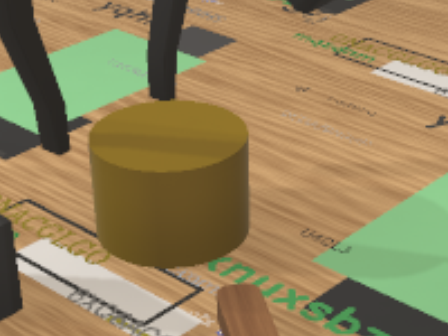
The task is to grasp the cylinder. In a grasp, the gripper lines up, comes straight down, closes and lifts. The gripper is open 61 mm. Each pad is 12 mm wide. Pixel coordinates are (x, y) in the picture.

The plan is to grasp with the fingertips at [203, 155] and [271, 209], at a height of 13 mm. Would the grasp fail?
Yes
